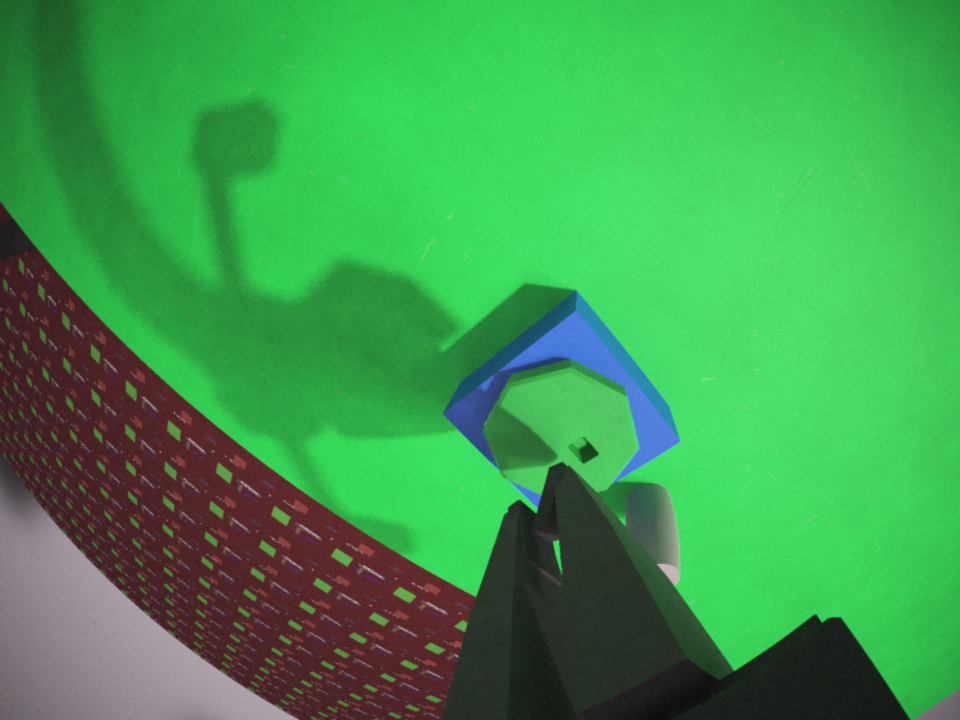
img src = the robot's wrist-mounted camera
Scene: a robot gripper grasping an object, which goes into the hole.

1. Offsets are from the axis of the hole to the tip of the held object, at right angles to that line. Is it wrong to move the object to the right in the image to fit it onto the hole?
No

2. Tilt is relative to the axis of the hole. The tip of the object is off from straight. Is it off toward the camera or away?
toward

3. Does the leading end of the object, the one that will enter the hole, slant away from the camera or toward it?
toward

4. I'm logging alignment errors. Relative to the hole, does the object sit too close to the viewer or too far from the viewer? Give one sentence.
It sits too far from the viewer.

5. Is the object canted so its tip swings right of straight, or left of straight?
Right

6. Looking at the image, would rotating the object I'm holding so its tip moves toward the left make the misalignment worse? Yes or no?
No

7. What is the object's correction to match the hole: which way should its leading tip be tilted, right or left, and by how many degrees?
Left, 7 degrees
